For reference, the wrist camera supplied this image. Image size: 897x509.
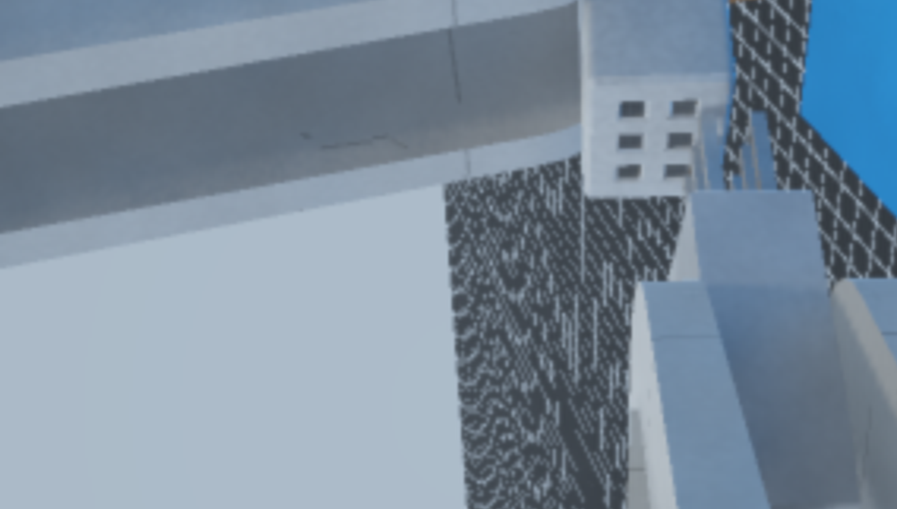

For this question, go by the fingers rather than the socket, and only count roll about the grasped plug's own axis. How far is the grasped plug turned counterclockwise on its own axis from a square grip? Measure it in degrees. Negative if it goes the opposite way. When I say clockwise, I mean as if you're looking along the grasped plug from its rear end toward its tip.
-4

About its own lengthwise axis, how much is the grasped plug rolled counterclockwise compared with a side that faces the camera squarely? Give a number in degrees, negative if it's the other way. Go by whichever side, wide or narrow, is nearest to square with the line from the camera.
-15

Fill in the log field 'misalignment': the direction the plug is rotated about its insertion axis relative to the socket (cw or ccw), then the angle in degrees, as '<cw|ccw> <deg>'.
cw 4

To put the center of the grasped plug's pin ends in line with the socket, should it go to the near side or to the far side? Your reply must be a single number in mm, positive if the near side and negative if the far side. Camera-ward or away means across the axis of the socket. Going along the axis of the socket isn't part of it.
+1.2

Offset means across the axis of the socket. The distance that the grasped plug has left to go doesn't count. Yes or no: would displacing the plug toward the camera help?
Yes
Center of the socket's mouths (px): (656, 143)
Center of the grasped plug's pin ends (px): (722, 149)
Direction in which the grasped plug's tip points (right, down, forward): [-0.03, -0.88, 0.47]
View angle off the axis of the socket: 52 degrees

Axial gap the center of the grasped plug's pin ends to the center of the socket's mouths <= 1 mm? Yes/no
Yes
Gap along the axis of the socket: 0.2 mm
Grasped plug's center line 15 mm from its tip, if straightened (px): (738, 331)
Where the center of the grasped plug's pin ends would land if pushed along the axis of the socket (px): (722, 146)
